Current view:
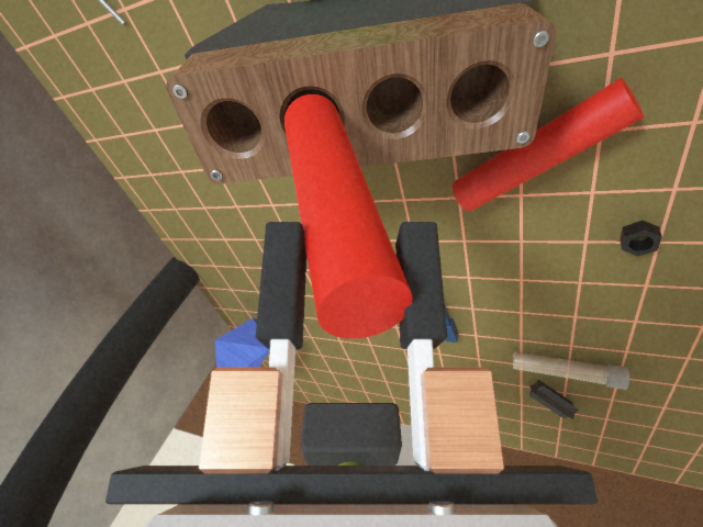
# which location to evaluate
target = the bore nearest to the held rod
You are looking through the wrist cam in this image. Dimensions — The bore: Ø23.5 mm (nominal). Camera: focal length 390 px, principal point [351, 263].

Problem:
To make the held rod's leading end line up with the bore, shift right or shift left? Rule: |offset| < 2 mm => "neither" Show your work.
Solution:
Tip at [312, 122], bore at [312, 119]
Gap along the axis ≈ 2.4 mm
Pushed straight in, it lands at [312, 119]
Its miss has a component of 0.0 px right
Scale that way ≈ 2.4 px/mm
Offset = 0.0 / 2.4 = 0.0 mm
Answer: neither

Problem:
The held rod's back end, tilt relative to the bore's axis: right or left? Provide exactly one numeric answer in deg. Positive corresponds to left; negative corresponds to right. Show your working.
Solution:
Tip at [312, 122]
50 mm back along its center line: [330, 188]
If it were straight, that would be at [301, 189]
The difference has a component of 29.2 px right
At about 3.07 px/mm, that's 29.2 / 3.07 = 9.5 mm
Its back end leans asin(9.5 / 50) = 11° that way, so its tip points left
Answer: -11

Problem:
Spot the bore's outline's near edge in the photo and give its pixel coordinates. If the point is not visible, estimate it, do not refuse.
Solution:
[317, 92]

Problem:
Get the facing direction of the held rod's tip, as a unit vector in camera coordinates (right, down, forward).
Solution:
[-0.19, -0.69, 0.70]
